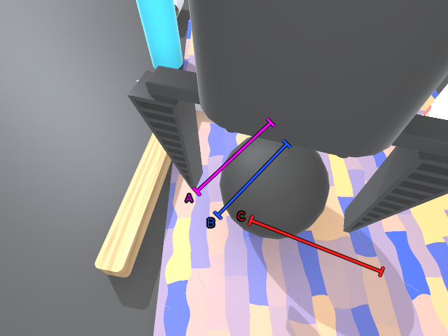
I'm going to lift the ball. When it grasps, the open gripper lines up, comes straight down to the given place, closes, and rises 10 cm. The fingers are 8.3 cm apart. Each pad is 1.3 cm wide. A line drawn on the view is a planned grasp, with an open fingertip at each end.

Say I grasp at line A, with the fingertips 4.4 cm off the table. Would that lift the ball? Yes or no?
No
